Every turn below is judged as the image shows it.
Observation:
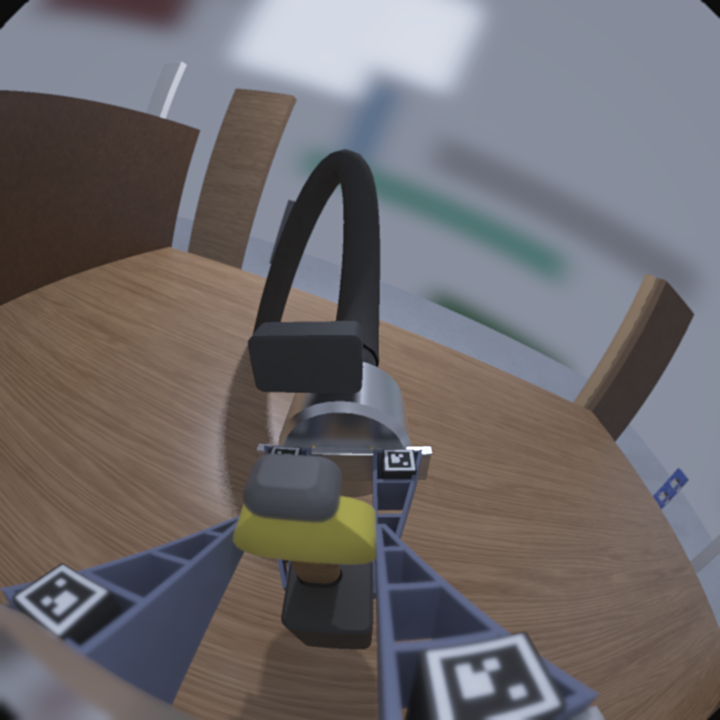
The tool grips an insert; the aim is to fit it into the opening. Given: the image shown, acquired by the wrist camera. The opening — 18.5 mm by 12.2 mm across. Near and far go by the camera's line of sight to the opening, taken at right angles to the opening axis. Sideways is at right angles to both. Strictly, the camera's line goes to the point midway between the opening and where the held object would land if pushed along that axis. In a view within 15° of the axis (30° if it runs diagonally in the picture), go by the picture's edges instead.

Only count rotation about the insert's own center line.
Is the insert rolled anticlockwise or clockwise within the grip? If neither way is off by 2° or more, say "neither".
neither
